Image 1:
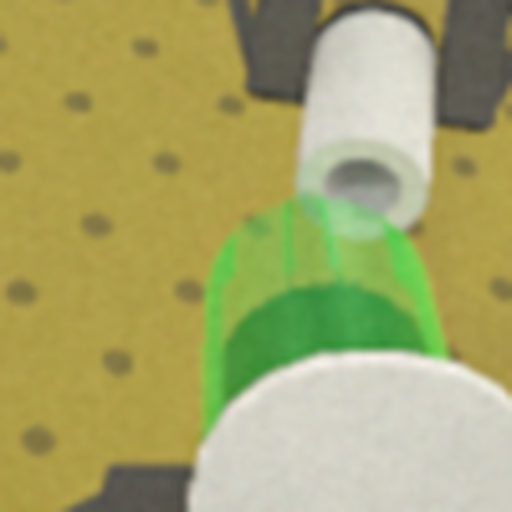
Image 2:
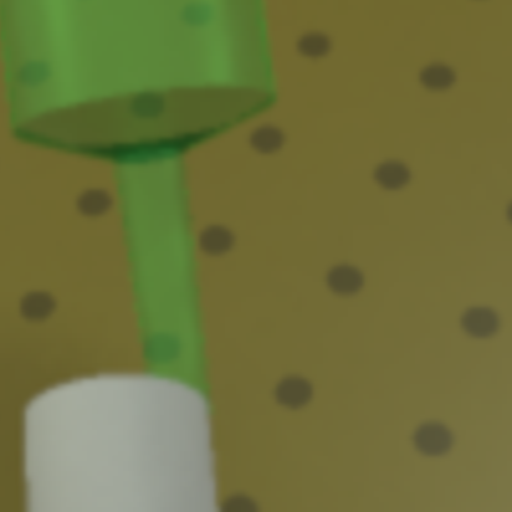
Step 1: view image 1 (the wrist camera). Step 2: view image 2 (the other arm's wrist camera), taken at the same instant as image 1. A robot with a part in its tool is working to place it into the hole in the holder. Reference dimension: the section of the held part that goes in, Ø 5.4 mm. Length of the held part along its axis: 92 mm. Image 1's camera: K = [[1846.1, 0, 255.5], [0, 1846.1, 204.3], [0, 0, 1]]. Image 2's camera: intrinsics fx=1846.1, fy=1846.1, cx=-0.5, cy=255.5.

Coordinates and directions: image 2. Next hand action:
Swing the part's back end 3.1 deg to the right and 21.6 deg further from the camera, pivoting on its tip. Move the part 5 mm to the left and 4 mm nearer to the camera. Then push it straight in.
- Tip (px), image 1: [305, 211]
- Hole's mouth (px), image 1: [361, 188]
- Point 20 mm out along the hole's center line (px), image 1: [347, 330]
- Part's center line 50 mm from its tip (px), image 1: [334, 449]
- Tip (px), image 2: [182, 417]
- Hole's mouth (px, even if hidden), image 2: [115, 413]
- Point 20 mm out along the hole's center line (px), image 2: [100, 178]
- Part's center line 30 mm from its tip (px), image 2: [131, 26]
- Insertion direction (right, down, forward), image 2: [0.03, 0.88, -0.48]
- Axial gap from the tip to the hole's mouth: 1 mm
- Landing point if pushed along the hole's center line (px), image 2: [183, 428]
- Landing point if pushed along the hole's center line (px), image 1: [306, 204]
